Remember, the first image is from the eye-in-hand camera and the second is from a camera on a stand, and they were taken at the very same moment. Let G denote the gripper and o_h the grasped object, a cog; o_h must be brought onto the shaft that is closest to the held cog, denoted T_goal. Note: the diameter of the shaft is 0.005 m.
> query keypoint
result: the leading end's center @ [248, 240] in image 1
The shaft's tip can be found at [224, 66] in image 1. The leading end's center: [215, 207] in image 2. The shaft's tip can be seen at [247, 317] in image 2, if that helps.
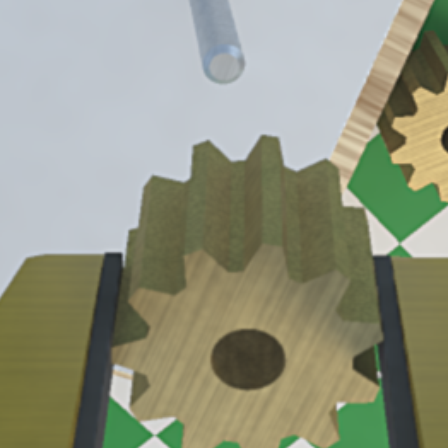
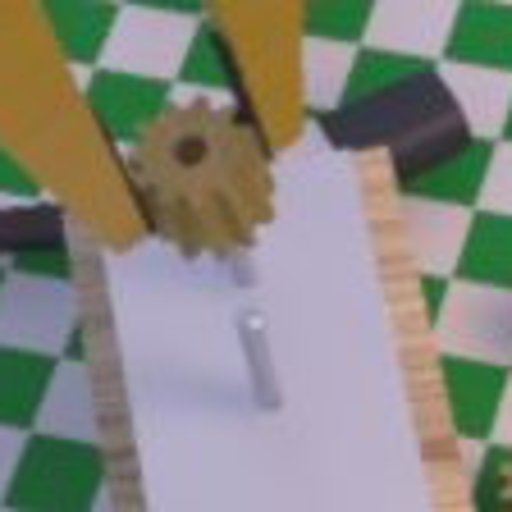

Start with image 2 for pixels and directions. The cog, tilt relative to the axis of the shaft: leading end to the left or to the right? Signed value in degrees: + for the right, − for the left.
+5
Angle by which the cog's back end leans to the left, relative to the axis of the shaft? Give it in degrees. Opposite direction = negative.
+5
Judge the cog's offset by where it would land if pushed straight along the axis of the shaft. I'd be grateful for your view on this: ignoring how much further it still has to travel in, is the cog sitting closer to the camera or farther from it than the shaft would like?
closer
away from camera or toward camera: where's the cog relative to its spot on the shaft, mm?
toward camera, 2.6 mm
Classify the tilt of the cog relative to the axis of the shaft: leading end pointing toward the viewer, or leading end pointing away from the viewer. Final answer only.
away
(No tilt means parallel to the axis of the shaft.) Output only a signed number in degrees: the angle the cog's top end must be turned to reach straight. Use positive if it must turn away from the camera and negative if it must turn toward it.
5
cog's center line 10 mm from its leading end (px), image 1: [248, 299]
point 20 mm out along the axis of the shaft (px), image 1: [240, 137]
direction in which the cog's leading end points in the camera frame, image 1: [0.02, -0.46, 0.89]
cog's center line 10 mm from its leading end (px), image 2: [202, 178]
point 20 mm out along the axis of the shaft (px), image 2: [230, 255]
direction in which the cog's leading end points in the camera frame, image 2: [0.09, 0.39, 0.92]
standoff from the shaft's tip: 38.4 mm
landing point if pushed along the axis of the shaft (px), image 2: [249, 328]
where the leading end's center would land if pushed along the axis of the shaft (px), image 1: [215, 85]
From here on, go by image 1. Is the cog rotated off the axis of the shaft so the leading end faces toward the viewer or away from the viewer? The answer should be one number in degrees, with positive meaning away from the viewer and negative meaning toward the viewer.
-2
